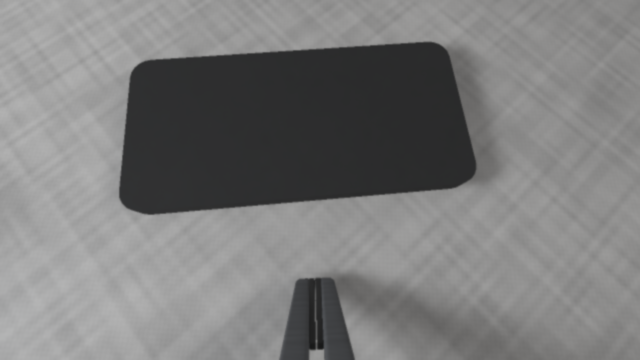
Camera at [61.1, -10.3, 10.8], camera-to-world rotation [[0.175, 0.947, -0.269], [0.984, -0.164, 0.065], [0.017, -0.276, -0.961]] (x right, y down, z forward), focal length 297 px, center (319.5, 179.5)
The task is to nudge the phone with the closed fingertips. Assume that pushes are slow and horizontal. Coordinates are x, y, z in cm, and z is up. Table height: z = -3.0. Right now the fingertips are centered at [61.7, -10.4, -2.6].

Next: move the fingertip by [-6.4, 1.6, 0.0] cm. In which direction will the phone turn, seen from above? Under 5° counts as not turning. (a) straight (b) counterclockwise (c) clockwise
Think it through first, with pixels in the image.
The push goes from [315, 281] to [324, 138].
In the image, it goes mostly up.
The center of mass is at [297, 122].
The push's line passes right of the center of mass.
Pushing up, right of the center of mass, turns it counterclockwise.
Answer: b

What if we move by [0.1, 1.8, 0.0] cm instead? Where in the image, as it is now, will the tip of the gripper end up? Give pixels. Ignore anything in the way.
[357, 276]
